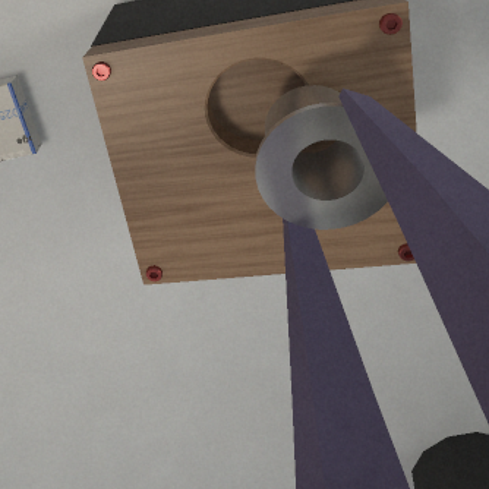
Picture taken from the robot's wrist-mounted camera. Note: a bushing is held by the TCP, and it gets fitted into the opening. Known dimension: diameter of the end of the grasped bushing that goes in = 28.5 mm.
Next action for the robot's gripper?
Swing the bushing's back end 3° toward the viewer, pivoting on its leading end. Move the bushing 15 mm to the left and 8 mm toward the viewer. Then slide it straight in.
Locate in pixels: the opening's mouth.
[258, 109]
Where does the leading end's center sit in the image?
[310, 126]
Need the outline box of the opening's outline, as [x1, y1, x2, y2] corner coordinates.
[207, 60, 311, 155]
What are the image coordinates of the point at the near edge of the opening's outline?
[247, 61]
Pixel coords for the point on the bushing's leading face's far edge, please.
[318, 165]
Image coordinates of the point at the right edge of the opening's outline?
[310, 99]
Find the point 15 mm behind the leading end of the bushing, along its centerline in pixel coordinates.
[319, 150]
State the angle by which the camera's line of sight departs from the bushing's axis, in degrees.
29°
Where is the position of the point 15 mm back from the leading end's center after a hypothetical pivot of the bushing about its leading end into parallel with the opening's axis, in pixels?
[317, 149]
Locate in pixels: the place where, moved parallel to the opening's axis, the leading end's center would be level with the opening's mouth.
[308, 122]
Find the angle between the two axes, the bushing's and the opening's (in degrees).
3°
